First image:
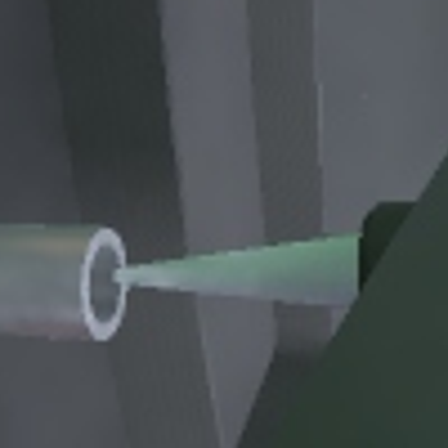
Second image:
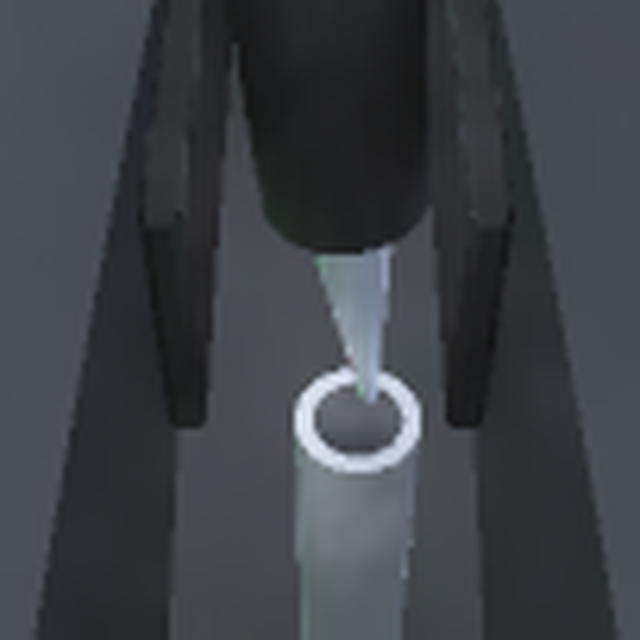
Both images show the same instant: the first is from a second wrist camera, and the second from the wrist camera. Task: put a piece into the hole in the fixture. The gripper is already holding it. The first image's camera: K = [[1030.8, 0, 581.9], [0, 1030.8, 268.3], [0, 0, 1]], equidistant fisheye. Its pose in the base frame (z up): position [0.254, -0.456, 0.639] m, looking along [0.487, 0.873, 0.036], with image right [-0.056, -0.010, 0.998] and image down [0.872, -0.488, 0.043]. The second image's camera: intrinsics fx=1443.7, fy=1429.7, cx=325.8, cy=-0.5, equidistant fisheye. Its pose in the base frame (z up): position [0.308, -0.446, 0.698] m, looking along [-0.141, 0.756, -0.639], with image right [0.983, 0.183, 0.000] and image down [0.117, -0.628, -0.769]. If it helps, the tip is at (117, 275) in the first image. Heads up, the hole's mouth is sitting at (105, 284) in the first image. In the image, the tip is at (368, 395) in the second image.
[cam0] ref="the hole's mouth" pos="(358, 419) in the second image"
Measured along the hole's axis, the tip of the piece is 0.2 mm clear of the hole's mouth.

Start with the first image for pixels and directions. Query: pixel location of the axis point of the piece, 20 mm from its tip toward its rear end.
(322, 272)
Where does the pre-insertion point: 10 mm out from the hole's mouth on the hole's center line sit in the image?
(207, 289)
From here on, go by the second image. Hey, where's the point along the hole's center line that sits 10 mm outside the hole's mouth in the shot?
(360, 347)
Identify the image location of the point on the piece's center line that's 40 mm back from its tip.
(329, 30)
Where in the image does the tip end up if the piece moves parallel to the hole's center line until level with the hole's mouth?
(368, 397)
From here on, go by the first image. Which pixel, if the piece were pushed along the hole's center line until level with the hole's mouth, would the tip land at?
(115, 275)
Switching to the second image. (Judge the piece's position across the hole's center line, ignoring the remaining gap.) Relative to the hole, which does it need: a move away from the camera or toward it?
toward
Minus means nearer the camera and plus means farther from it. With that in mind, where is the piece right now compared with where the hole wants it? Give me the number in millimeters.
+2.2 mm
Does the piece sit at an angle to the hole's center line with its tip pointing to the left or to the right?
Right
